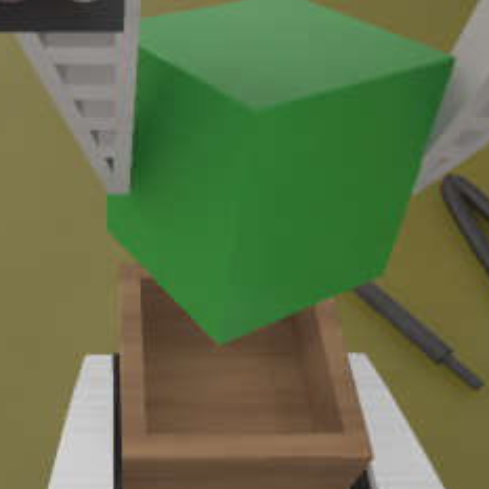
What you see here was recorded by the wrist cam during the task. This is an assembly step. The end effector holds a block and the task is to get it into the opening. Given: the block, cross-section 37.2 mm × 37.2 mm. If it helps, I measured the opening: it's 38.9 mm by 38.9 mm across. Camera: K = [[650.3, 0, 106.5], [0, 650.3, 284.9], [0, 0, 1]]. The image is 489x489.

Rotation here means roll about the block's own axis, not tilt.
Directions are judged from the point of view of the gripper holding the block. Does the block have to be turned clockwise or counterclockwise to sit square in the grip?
Clockwise

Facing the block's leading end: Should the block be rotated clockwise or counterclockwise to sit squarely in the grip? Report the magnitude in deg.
Counterclockwise, 29°
